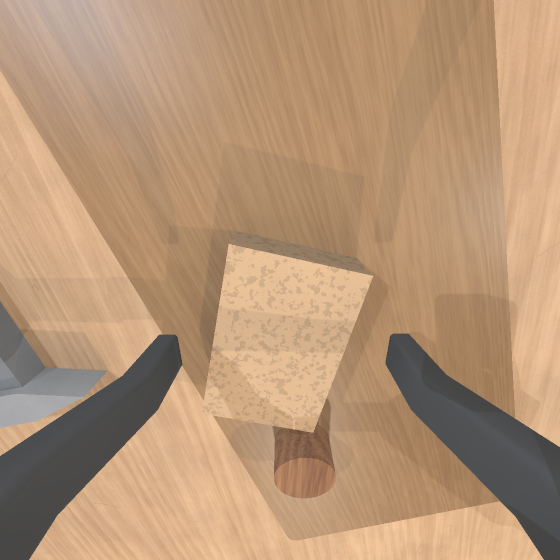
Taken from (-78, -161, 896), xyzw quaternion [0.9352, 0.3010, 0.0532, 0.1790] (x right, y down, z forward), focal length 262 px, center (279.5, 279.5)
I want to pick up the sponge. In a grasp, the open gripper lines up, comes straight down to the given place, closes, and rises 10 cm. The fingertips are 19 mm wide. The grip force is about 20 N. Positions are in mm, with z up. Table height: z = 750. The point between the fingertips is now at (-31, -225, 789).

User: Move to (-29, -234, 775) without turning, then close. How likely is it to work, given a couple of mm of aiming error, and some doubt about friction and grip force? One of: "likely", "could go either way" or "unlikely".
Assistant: likely

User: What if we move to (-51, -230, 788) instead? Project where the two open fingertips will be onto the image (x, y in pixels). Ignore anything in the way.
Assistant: (139, 336) and (350, 335)
